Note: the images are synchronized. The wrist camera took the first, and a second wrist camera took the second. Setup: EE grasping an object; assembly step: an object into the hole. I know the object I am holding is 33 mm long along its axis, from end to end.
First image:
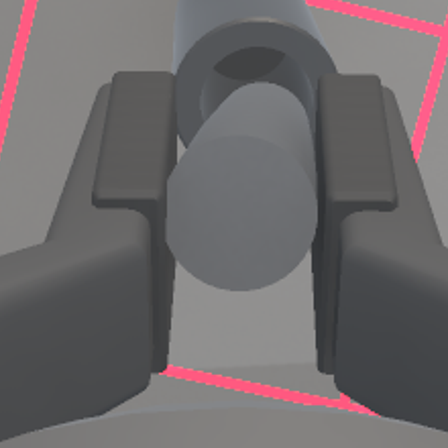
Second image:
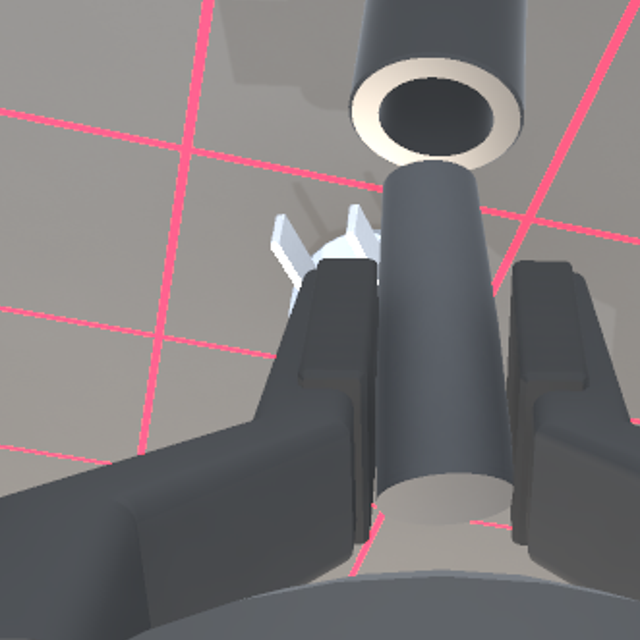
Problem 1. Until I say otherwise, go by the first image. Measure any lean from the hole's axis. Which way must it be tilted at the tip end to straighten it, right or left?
left
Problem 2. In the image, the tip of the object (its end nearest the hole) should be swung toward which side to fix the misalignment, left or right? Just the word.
left
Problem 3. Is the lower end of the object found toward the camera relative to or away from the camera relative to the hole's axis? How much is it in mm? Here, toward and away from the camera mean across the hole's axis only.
Away, 0.1 mm
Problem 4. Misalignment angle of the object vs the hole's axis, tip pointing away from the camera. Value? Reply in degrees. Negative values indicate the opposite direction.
7
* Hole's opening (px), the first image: x=257, y=101
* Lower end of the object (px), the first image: x=262, y=128
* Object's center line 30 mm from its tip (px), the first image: x=241, y=203
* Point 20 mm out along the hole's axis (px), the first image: x=268, y=158
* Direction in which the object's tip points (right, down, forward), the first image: [0.04, -0.04, 1.00]
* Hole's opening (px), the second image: x=436, y=118
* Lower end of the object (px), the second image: x=429, y=187
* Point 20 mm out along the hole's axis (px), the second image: x=422, y=266
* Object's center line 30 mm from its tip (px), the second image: x=445, y=465
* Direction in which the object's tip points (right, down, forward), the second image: [-0.07, -0.79, 0.61]
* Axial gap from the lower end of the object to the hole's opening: 9.9 mm
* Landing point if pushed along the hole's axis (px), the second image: x=436, y=117
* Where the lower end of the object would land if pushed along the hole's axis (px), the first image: x=257, y=102
